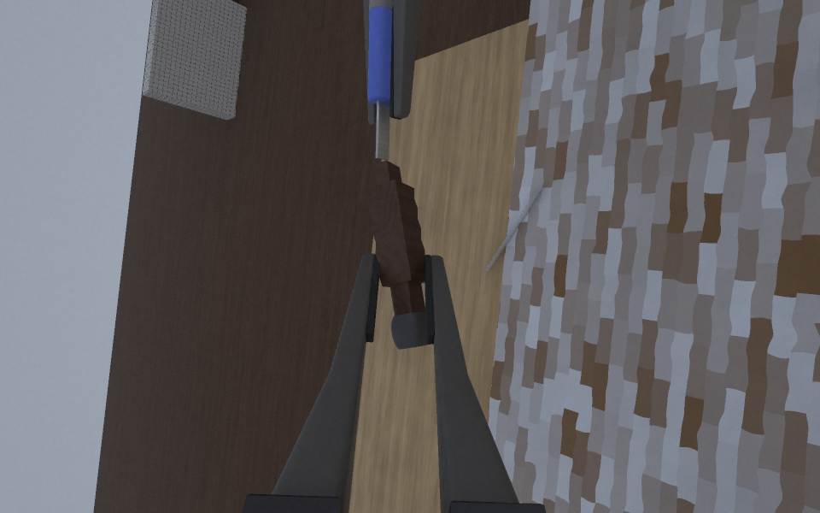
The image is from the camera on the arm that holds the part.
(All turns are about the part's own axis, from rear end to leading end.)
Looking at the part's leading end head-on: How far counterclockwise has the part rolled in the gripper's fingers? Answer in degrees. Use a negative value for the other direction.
-29
